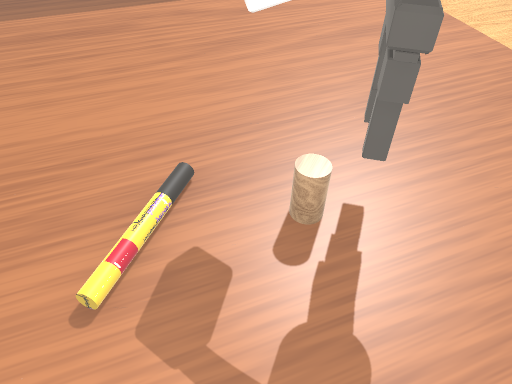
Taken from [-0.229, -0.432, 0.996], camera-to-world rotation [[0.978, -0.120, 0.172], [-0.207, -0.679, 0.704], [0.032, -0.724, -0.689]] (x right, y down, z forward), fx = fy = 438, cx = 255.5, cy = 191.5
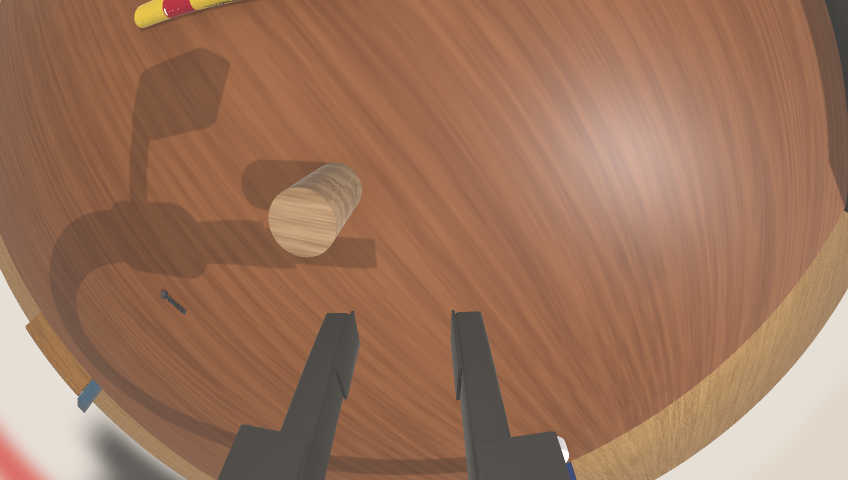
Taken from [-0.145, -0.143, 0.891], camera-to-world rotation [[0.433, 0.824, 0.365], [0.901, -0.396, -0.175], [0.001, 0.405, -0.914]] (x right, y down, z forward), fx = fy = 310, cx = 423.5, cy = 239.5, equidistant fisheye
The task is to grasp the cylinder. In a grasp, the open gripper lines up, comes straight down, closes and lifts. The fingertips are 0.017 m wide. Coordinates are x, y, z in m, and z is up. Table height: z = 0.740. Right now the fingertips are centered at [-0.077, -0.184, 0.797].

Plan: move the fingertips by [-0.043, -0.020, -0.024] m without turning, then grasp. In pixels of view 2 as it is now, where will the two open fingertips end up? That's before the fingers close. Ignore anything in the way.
[281, 233] and [361, 231]

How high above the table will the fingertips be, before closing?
0.033 m

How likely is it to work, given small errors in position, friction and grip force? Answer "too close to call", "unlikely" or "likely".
likely
